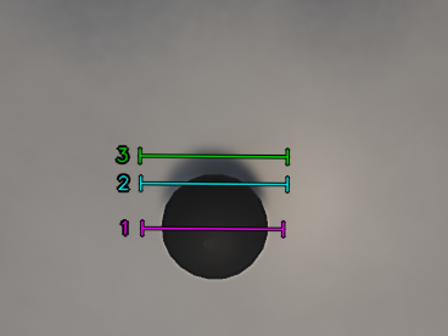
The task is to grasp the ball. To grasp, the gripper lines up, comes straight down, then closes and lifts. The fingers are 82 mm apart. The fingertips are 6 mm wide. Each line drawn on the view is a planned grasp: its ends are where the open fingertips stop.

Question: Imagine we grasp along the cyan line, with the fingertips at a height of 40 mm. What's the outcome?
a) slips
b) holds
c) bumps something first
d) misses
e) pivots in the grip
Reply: a
